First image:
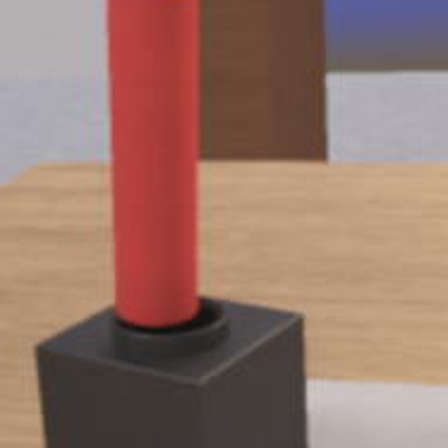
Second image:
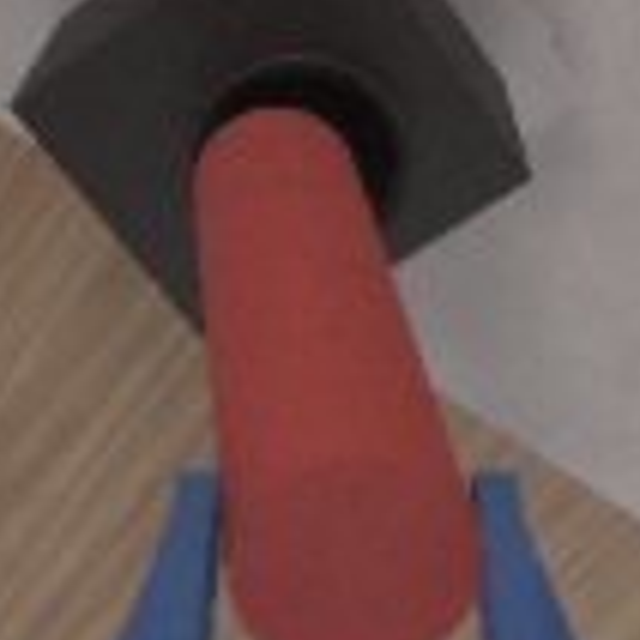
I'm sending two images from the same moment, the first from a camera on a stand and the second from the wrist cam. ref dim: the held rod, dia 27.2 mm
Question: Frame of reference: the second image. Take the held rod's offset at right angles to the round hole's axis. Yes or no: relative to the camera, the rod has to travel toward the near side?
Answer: Yes
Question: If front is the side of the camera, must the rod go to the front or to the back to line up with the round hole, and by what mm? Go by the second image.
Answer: To the front, 3.1 mm.
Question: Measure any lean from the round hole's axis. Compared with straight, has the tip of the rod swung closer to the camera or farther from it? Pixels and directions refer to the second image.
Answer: farther
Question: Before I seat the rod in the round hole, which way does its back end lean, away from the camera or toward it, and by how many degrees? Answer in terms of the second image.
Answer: Toward the camera, by 2 degrees.
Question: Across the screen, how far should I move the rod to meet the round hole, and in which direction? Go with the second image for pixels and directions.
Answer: 4.1 mm to the right
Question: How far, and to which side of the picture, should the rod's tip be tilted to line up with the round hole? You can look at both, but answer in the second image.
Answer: 6° to the right
